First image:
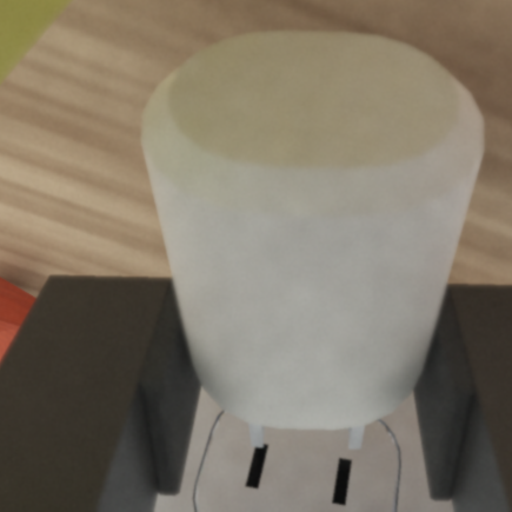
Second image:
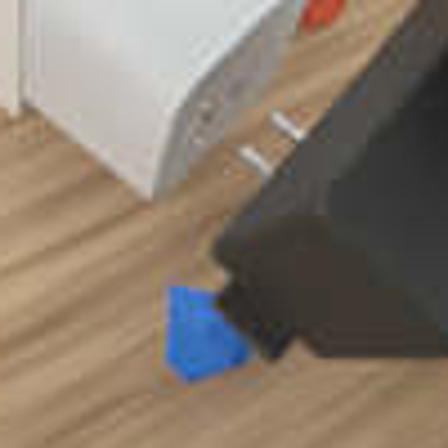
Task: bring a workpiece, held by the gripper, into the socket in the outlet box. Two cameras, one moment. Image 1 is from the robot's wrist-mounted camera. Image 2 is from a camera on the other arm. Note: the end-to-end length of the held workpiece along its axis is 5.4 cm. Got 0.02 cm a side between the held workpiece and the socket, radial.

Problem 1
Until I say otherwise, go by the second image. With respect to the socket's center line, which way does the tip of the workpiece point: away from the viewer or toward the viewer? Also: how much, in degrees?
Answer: 0°
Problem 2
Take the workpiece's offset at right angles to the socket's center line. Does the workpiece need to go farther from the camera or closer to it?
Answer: Closer to the camera, by 1.0 mm.
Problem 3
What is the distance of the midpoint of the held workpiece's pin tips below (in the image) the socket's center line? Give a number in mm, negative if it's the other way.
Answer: 1.4
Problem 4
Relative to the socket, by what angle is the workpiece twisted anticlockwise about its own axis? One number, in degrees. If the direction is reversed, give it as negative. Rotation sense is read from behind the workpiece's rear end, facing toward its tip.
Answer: 10
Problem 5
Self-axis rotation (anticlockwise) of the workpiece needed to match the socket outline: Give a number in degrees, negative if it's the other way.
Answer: -10
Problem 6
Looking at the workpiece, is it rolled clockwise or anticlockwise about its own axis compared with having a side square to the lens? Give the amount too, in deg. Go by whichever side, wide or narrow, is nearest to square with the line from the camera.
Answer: Unclear from this view: somewhere between 51° clockwise and 12° clockwise. I'd look again from closer, or from another side.
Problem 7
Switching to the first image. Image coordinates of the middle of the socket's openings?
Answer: (299,473)
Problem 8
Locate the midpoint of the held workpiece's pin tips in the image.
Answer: (306,426)
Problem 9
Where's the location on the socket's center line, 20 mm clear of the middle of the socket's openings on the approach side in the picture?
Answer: (299,409)
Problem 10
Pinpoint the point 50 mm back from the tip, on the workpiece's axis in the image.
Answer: (313,138)
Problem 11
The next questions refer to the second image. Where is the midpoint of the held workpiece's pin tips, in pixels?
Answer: (256,135)
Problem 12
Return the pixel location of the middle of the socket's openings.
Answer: (222,102)
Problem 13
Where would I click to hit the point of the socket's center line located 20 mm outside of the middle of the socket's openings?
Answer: (282,149)
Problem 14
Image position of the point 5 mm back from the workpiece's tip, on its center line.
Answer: (271,147)
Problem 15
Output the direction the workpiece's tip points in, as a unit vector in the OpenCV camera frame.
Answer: [-0.74, -0.62, 0.27]
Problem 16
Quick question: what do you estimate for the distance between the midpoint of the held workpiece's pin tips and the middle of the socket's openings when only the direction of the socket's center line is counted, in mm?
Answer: 12.4 mm
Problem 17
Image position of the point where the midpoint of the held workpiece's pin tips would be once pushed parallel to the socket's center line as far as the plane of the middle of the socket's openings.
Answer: (220,107)
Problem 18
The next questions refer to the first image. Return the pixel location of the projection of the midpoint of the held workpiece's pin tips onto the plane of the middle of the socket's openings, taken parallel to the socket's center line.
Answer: (305,463)
